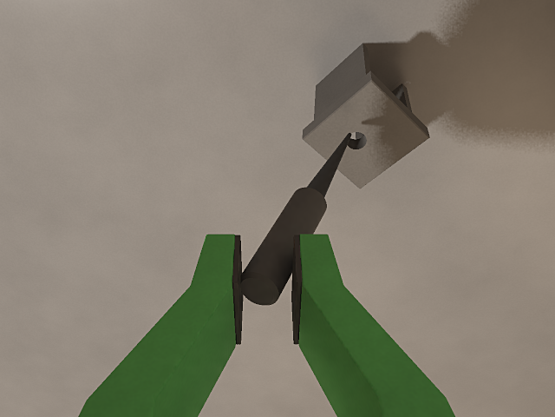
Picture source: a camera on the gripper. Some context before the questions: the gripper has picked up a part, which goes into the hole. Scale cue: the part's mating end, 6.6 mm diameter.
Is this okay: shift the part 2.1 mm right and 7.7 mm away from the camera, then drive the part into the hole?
Not yet. Tilt the part's rear end 17 degrees right and 4 degrees away from the camera, pivoting on its tip. Then make that move, and push it straight in.

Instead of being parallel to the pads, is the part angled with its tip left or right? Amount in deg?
Right, 23 degrees
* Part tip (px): (349, 134)
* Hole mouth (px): (356, 140)
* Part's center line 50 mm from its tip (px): (300, 218)
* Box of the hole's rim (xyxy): [346, 132, 366, 149]
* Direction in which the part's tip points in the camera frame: [0.37, -0.56, 0.74]
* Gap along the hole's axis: 8.0 mm
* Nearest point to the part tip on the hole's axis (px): (357, 153)
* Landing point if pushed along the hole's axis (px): (349, 122)
